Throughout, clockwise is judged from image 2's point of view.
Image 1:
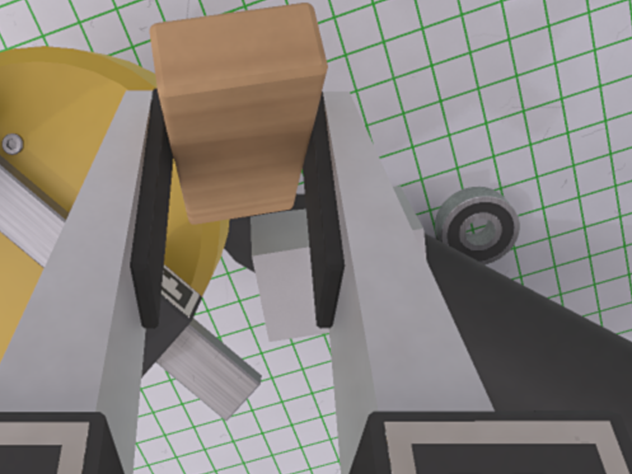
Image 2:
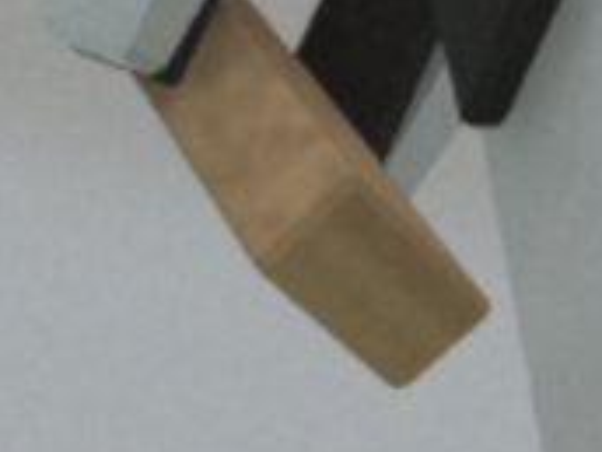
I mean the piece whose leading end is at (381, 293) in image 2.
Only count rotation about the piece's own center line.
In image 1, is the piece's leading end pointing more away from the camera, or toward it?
away
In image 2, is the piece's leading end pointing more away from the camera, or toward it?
toward
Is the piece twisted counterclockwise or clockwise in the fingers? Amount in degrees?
clockwise, 10°
